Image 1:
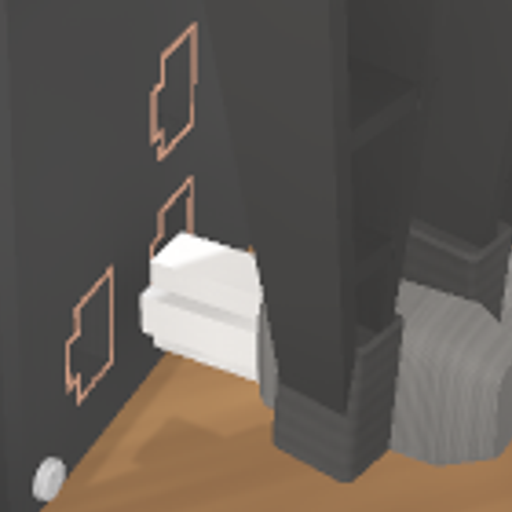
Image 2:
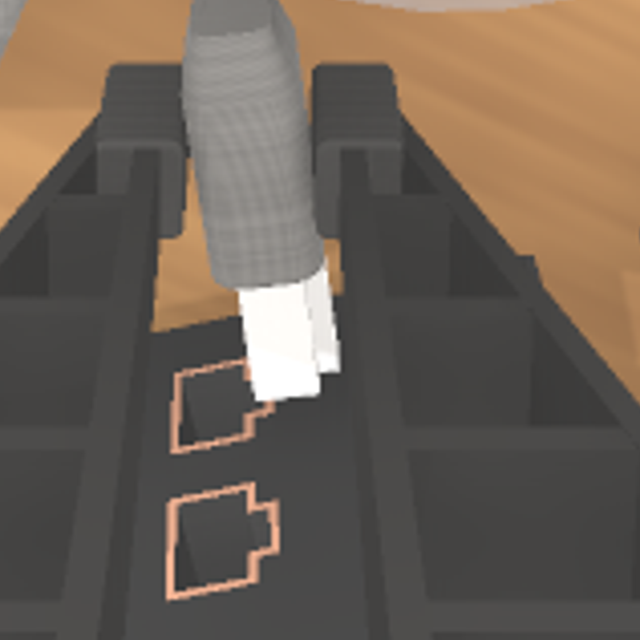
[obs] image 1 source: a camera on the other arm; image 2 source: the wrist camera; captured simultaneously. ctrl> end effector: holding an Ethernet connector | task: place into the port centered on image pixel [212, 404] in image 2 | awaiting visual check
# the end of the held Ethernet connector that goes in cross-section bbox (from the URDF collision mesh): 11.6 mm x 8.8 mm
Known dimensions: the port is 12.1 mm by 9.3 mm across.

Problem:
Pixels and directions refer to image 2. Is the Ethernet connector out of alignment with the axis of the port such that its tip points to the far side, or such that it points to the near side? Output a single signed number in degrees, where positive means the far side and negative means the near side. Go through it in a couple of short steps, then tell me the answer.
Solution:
If it were straight, the Ethernet connector would be seen about 56° from end-on
It's seen about 53° from end-on
Its tail end leans 56 - 53 = 3° to the near side, so its tip points to the far side
=> 3
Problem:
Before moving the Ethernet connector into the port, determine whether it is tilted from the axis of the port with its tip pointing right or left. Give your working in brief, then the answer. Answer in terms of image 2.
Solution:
Tip at (286, 362)
30 mm back along its center line: (247, 112)
If it were straight, that would be at (222, 109)
The difference has a component of 22.9 px right
At about 9.96 px/mm, that's 22.9 / 9.96 = 2.3 mm
Its tail end leans asin(2.3 / 30) = 4° that way, so its tip points left
=> Left
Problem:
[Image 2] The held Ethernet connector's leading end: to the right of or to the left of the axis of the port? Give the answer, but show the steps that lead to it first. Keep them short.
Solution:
Tip at (286, 362), port at (212, 404)
Gap along the axis ≈ 3.1 mm
Pushed straight in, it lands at (293, 387)
Its miss has a component of 82.4 px right
Scale that way ≈ 9.5 px/mm
Offset = 82.4 / 9.5 = 8.7 mm
=> Right
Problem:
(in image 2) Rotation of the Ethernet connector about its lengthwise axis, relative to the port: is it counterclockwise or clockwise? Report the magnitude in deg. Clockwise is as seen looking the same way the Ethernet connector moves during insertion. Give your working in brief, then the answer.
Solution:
Across its tip, its midline runs from (245, 367) to (328, 357)
Matched to the port, that would run from (245, 368) to (328, 356)
So it's rolled about 1° clockwise
=> Clockwise, 1°
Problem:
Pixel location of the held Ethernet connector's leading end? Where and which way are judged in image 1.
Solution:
(165, 288)
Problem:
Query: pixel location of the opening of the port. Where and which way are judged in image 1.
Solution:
(175, 240)
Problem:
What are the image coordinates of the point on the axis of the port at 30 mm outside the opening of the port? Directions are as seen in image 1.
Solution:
(417, 313)
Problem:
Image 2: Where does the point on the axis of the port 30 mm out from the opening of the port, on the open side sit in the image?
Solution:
(145, 155)
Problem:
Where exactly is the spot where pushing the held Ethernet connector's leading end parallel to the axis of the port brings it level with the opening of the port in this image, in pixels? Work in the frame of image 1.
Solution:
(141, 280)
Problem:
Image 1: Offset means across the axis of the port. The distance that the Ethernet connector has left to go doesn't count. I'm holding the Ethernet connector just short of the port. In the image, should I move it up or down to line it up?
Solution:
up
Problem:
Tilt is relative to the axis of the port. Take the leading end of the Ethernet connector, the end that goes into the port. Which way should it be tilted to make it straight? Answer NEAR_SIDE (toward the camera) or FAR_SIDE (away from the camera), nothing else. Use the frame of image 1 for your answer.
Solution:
NEAR_SIDE
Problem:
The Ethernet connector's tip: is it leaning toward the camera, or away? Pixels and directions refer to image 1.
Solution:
away
